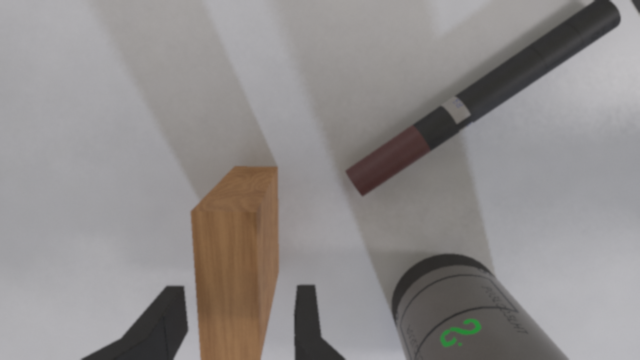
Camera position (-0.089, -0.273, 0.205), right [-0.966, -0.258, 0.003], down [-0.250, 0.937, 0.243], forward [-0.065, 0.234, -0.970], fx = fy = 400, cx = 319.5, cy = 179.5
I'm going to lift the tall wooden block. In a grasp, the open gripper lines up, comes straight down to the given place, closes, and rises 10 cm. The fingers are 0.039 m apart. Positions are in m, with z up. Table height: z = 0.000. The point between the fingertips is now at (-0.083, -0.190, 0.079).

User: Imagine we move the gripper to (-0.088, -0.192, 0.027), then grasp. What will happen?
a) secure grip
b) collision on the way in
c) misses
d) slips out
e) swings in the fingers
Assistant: b

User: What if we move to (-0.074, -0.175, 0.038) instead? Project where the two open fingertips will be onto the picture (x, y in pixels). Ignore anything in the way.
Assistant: (189, 283) and (273, 282)

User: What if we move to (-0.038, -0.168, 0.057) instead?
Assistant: (86, 299) and (181, 298)

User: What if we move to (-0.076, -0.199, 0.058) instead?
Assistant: (188, 256) and (286, 255)

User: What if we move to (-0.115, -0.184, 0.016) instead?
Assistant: (285, 264) and (361, 264)

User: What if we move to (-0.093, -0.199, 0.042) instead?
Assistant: (239, 251) and (328, 250)

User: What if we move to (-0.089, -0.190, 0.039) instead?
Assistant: (228, 262) and (315, 261)

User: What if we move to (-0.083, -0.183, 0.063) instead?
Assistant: (196, 300) and (295, 299)
